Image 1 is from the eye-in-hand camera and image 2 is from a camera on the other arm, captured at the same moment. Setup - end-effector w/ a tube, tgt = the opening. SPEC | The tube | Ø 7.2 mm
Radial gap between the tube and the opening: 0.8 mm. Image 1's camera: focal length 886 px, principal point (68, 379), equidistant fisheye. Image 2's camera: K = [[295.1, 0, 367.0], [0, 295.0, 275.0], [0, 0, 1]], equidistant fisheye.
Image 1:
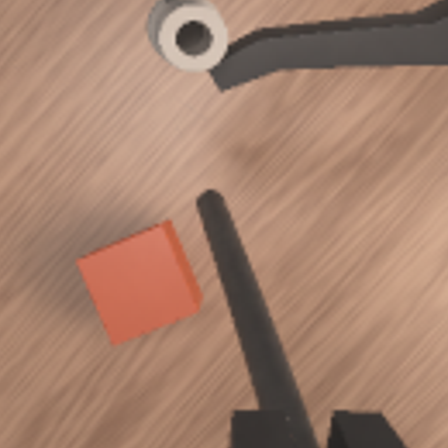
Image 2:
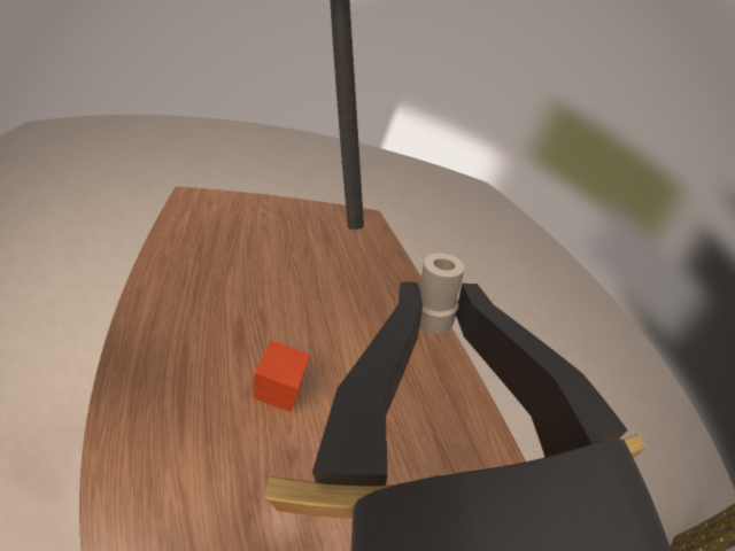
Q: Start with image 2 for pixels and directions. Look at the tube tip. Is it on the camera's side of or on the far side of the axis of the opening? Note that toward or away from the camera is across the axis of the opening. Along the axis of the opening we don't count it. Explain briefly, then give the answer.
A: Tip at (355, 226), opening at (444, 263)
Gap along the axis ≈ 7.1 mm
Pushed straight in, it lands at (355, 240)
Its miss has a component of 15.5 px away from the camera
Scale that way ≈ 1.21 px/mm
Offset = 15.5 / 1.21 = 12.8 mm
=> Far side

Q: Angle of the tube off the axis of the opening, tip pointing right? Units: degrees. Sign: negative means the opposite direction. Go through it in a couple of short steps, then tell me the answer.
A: Tip at (355, 226)
50 mm back along its center line: (347, 109)
If it were straight, that would be at (356, 109)
The difference has a component of 9.2 px left
At about 2.63 px/mm, that's 9.2 / 2.63 = 3.5 mm
Its rear end leans asin(3.5 / 50) = 4° that way, so its tip points right
=> +4

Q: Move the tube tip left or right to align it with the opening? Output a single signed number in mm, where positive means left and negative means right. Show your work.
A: Tip at (355, 226), opening at (444, 263)
Gap along the axis ≈ 7.1 mm
Pushed straight in, it lands at (355, 240)
Its miss has a component of 90.8 px left
Scale that way ≈ 2.35 px/mm
Offset = 90.8 / 2.35 = 38.6 mm
=> -38.6

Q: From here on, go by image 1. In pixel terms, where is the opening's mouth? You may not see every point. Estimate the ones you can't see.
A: (193, 38)

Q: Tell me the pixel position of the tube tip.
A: (210, 203)

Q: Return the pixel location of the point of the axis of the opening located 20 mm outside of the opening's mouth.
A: (202, 48)

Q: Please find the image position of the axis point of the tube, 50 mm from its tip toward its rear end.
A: (242, 293)

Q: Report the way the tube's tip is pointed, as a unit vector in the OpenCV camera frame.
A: [0.01, -0.53, 0.85]

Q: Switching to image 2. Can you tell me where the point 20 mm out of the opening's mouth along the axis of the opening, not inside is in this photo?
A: (452, 219)

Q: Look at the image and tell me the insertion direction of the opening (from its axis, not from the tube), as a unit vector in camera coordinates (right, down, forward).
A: [-0.02, 0.81, 0.59]

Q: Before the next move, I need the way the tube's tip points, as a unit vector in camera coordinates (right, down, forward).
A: [0.05, 0.82, 0.57]

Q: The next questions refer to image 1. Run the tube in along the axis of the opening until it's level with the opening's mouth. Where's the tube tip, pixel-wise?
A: (207, 195)

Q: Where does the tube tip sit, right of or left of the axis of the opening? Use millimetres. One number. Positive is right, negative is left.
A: +5.2

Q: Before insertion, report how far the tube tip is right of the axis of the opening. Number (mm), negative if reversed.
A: +5.2
